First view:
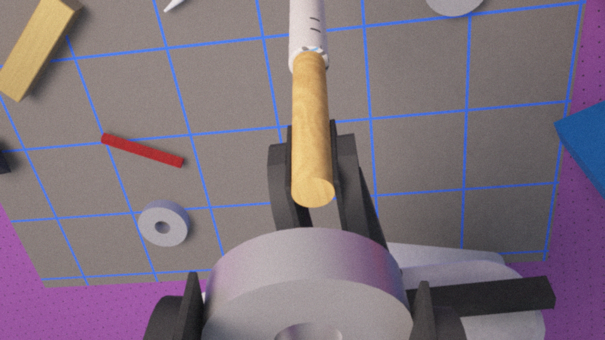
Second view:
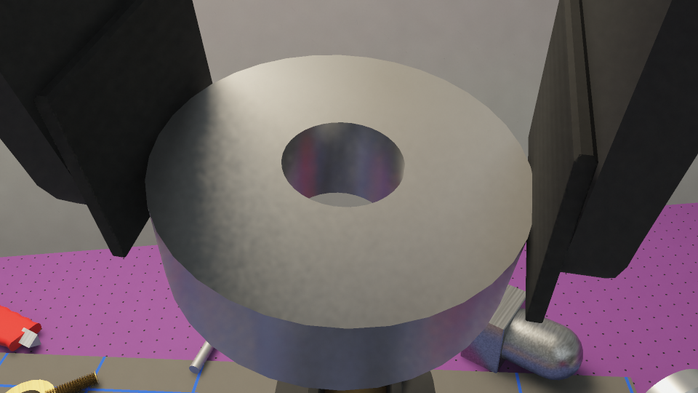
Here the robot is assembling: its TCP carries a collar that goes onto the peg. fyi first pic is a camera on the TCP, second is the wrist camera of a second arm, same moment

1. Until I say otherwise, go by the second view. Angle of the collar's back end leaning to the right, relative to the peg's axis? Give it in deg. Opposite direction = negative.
3
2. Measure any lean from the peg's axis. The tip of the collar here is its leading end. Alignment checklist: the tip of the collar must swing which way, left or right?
right
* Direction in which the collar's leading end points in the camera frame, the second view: [-0.06, 0.69, 0.72]
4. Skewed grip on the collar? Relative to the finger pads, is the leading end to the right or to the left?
Left
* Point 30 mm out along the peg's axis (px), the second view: x=361, y=183
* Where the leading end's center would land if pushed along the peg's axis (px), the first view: x=303, y=196
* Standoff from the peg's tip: 23 mm
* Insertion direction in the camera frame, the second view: [-0.01, 0.70, 0.72]
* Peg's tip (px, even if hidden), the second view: x=356, y=343
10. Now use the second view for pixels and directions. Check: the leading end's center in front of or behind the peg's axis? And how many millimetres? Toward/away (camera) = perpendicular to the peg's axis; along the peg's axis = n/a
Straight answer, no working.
In front, 1 mm
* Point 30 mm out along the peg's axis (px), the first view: x=316, y=319
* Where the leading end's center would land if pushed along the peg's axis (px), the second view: x=339, y=347
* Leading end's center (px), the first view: x=304, y=289
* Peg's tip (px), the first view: x=313, y=193
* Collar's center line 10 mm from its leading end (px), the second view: x=343, y=161
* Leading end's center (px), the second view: x=338, y=231
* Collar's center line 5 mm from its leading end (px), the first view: x=306, y=313
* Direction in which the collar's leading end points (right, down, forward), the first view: [-0.06, -0.68, 0.73]
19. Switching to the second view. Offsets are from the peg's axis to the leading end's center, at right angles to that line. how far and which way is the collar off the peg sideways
2 mm left
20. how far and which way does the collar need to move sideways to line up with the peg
2 mm right
